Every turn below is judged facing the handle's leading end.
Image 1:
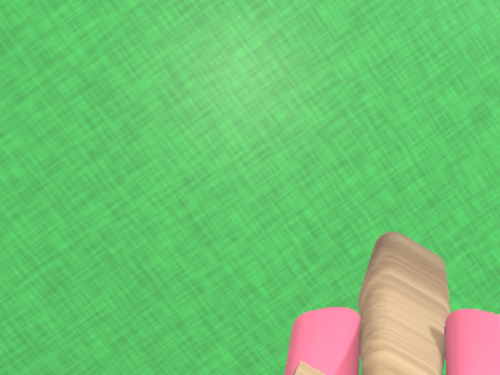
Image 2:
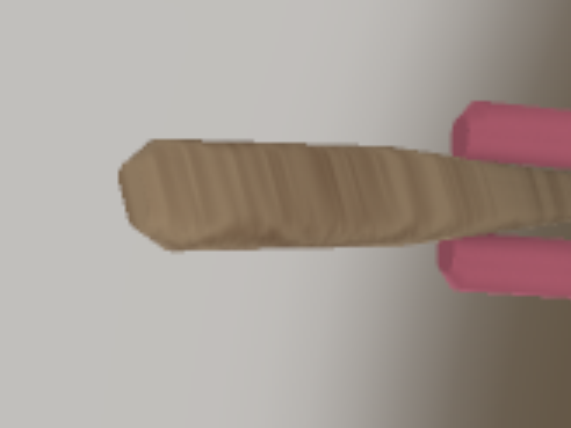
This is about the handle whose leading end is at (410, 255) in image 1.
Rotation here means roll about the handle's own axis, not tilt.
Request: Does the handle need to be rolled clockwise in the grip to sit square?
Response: Yes
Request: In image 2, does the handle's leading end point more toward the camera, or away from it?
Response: Toward
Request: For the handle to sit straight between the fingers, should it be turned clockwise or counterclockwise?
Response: Clockwise
